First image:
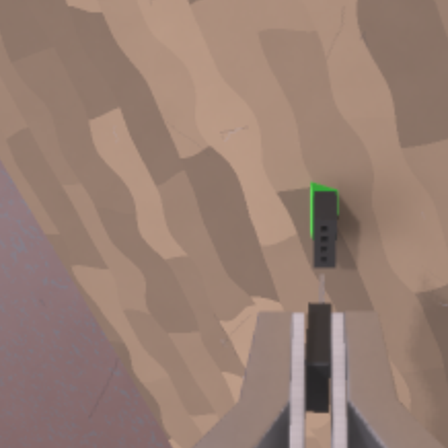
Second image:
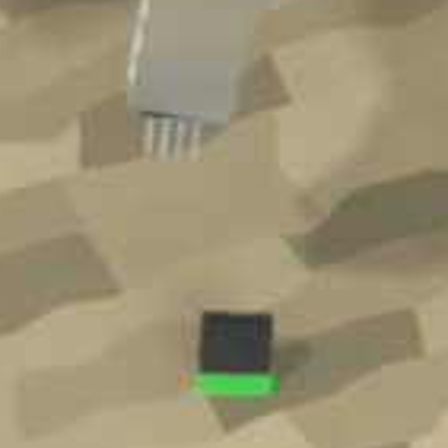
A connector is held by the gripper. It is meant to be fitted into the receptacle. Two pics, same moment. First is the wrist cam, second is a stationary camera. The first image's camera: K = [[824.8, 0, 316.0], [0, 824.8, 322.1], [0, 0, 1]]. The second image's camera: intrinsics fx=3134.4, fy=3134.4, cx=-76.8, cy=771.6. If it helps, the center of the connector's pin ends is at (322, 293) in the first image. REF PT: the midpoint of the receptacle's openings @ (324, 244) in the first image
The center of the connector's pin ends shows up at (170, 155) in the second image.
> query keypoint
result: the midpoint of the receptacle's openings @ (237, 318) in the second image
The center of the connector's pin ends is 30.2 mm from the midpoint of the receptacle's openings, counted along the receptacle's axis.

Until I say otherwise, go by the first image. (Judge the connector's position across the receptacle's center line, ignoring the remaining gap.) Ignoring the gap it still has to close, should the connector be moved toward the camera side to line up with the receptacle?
No

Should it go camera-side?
No.

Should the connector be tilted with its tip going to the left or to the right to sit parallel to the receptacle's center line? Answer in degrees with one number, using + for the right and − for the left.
-2

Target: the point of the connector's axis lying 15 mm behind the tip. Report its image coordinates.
(318, 363)

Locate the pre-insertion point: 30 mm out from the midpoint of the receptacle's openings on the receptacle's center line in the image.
(324, 350)

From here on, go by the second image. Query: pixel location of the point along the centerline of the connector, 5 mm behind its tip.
(173, 128)

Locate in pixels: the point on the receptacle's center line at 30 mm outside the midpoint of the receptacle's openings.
(249, 158)

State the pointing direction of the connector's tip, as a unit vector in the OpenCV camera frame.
[-0.05, 0.78, 0.63]

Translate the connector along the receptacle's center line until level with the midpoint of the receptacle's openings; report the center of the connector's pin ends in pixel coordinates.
(161, 317)

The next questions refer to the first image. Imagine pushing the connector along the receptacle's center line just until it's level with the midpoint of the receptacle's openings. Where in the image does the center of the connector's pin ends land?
(323, 189)

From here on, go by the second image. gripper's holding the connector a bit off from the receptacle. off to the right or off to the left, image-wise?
to the left

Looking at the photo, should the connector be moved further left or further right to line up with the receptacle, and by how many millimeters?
Further right, 13.0 mm
